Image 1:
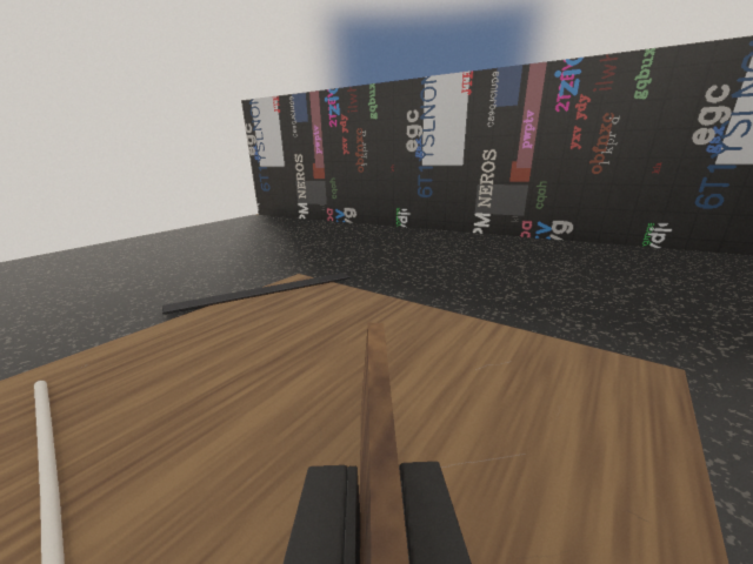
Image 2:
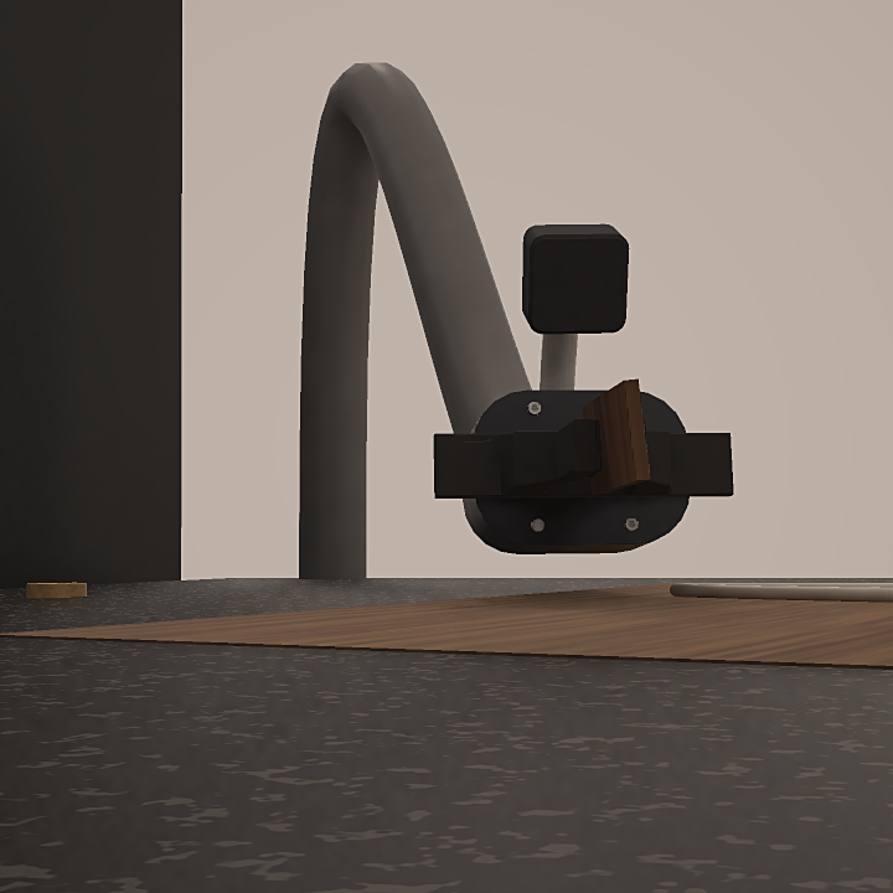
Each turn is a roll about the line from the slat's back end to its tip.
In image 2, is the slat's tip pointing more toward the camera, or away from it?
Toward

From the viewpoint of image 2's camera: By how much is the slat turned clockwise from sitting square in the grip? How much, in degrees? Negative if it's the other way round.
-6

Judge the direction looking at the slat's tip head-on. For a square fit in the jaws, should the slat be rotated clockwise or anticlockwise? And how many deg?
Clockwise, 6°

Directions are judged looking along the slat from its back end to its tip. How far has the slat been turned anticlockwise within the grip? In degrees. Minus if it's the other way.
-6

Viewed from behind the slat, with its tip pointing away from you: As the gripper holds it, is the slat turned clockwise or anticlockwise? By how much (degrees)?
Clockwise, 6°
